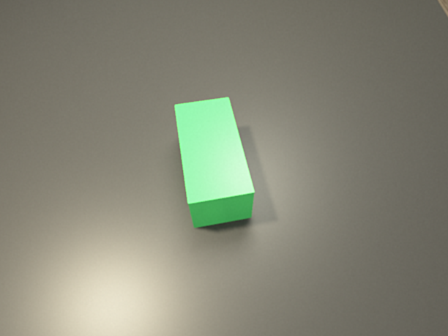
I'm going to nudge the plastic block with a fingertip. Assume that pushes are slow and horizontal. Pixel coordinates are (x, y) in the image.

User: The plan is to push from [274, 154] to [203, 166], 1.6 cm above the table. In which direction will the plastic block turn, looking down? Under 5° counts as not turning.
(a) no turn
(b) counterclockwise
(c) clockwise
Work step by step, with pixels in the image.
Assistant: In the image, it goes mostly left.
The center of mass is at [212, 159]. Projected to the push's height, it's at [212, 164].
The push's line passes through the center of mass.
Pushing left, through the center of mass, slides it with almost no turn.
Answer: a
